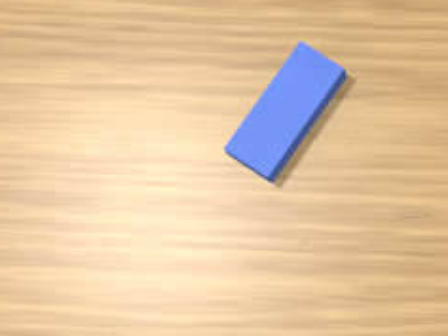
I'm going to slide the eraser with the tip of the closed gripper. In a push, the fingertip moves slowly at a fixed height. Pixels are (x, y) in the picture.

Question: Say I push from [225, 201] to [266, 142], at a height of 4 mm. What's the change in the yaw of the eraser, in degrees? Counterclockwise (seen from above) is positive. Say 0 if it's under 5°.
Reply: 0
